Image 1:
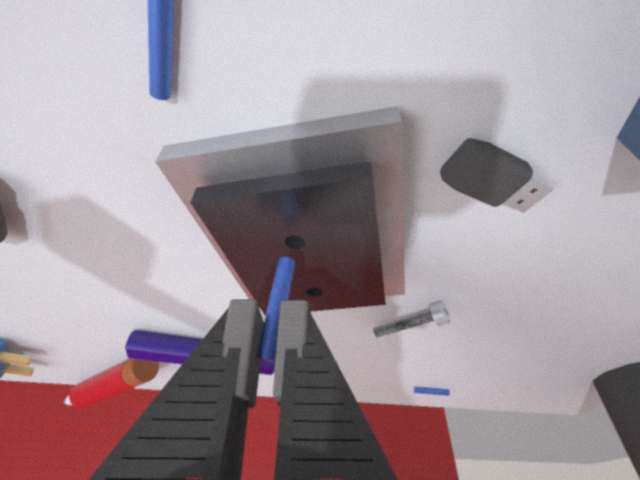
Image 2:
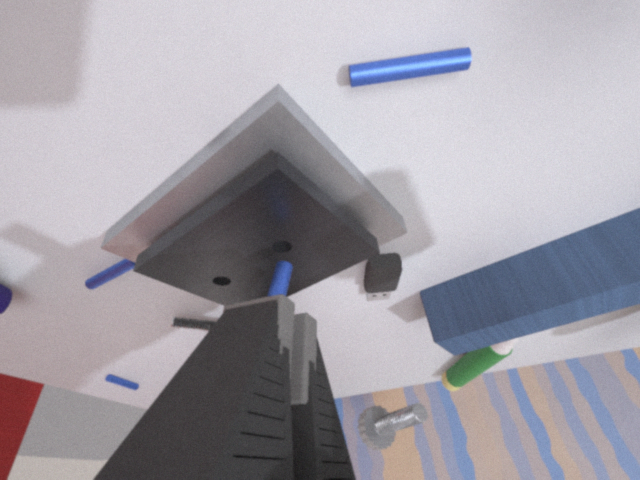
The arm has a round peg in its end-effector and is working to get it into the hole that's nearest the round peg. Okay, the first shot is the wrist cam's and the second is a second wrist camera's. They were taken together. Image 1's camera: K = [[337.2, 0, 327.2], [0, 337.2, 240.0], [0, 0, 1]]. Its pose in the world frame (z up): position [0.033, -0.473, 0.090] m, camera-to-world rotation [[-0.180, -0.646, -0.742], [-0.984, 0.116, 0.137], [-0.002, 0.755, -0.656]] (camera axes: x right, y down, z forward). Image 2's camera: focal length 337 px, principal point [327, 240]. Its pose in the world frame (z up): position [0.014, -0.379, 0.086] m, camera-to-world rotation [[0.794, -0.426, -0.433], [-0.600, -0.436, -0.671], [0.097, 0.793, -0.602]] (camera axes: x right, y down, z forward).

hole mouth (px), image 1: [294, 242]
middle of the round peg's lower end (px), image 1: [287, 261]
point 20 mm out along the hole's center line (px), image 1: [290, 294]
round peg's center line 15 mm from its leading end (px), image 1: [276, 307]
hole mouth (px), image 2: [282, 247]
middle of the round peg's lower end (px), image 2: [284, 265]
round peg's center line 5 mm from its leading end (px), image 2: [281, 279]
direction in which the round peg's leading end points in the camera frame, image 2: [0.13, -0.77, 0.63]
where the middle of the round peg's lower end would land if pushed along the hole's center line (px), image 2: [283, 242]
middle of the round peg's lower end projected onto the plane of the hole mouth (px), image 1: [289, 238]
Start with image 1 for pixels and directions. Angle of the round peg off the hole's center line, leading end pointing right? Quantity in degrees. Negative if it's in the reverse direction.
6
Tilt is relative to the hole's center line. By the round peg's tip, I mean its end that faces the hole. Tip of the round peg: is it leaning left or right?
Right.
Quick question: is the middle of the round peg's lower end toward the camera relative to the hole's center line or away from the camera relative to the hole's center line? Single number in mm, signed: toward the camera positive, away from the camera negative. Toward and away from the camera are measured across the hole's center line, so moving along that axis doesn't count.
1.6
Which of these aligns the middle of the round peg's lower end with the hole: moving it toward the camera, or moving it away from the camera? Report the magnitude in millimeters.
1.6 mm away
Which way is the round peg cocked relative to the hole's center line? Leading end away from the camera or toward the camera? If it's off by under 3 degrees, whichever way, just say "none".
toward
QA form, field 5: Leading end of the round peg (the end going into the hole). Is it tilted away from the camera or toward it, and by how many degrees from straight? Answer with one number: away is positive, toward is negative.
-12°
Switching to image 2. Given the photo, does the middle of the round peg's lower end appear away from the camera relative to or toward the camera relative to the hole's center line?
toward
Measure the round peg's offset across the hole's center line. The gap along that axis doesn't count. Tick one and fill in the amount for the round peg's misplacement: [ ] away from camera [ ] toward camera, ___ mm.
Toward camera, 2.3 mm
